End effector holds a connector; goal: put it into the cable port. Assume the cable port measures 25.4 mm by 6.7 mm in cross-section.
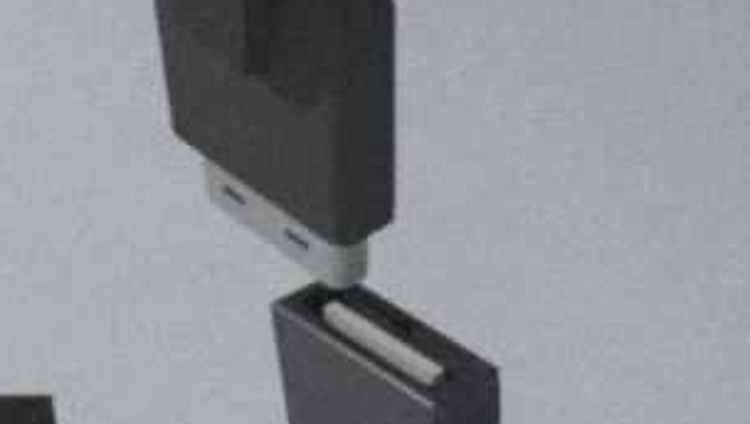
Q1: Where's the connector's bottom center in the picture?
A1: x=287, y=233

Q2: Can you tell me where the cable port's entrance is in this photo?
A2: x=382, y=332

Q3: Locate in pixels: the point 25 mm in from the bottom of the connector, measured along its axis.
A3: x=274, y=60

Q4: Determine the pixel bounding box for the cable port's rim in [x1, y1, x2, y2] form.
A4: [304, 285, 464, 384]

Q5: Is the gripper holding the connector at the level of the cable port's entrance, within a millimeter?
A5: No

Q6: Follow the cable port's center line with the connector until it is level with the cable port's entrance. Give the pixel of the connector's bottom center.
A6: x=293, y=282

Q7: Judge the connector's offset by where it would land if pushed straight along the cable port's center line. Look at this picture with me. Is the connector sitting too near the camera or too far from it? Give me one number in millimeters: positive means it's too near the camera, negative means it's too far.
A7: -12.5 mm

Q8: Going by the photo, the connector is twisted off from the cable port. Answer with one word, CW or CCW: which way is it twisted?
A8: CCW

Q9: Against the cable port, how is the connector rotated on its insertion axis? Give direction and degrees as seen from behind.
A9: Anticlockwise 3°

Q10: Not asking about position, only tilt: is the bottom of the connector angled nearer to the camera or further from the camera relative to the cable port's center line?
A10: Further

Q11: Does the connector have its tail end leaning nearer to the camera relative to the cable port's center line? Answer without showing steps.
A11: Yes

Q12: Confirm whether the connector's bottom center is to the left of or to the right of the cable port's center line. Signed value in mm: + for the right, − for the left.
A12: -10.1

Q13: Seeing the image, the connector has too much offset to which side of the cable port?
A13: The left

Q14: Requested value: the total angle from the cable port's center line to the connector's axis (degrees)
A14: 9°
